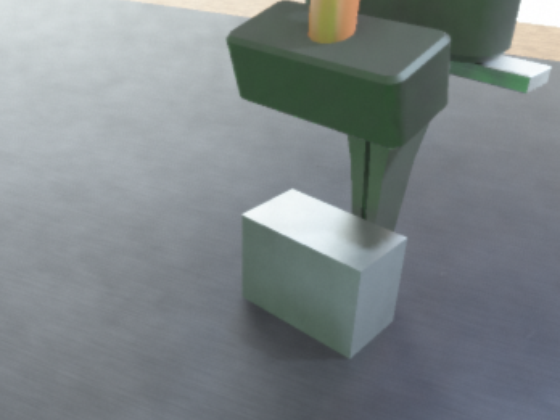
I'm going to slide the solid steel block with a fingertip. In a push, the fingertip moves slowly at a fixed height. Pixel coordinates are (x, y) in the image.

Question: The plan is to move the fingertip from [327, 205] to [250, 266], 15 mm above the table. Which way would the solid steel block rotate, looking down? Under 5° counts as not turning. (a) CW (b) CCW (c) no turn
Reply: b
